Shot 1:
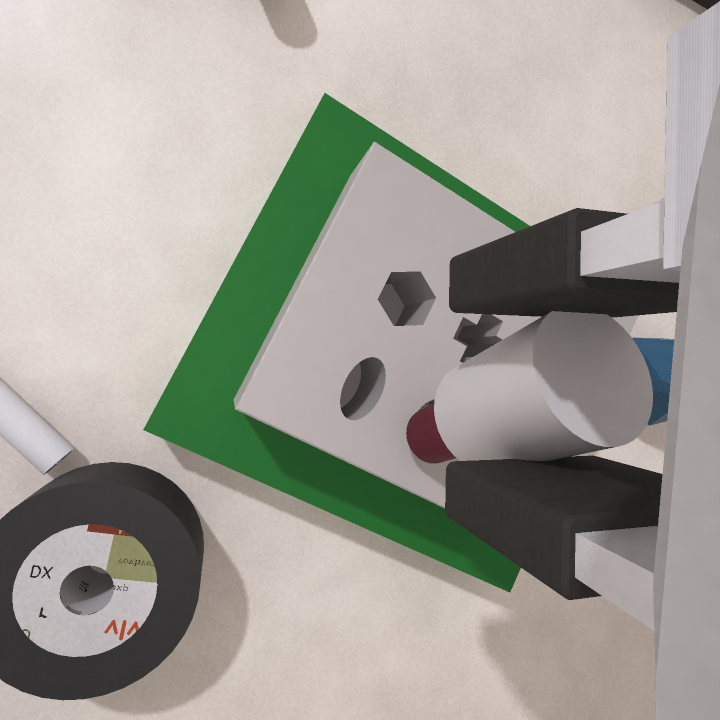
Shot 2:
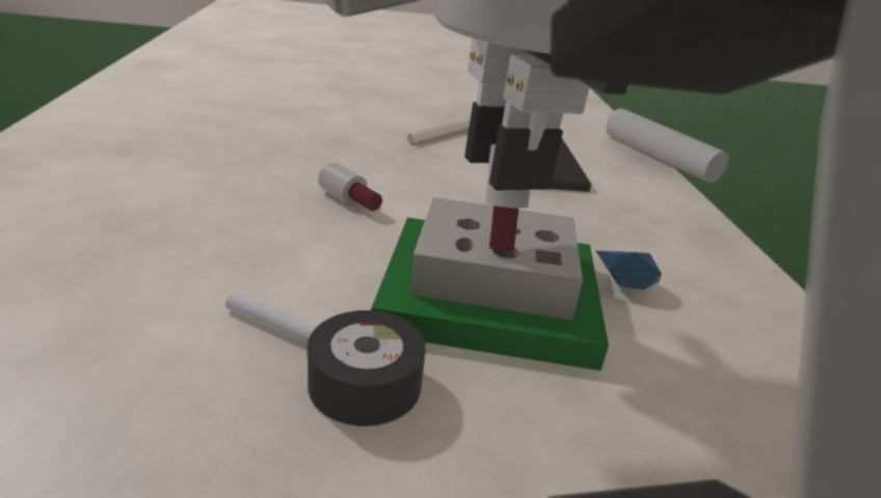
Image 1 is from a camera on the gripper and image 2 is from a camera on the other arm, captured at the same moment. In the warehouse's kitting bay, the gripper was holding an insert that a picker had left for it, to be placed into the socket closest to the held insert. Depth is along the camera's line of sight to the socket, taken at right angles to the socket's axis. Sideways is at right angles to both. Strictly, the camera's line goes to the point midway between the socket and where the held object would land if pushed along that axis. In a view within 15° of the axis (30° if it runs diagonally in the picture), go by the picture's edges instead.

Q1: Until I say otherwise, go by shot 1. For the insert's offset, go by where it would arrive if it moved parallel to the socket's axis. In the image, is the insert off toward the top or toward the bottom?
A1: Bottom

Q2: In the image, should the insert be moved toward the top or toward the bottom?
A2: Top

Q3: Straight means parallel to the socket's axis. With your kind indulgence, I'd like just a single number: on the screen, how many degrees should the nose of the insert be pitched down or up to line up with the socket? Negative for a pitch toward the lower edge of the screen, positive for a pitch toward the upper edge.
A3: +20°

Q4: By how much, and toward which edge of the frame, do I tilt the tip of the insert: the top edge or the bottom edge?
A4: 20° toward the top edge

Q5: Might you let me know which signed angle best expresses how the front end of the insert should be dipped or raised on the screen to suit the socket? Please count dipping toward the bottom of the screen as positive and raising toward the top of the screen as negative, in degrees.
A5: -20°

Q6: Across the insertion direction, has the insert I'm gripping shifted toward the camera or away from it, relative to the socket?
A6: It has shifted toward the camera.

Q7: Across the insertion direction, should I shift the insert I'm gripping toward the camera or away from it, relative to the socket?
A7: I should shift it away from the camera.

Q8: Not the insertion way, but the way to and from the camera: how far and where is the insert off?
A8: 2.6 mm too close to the camera
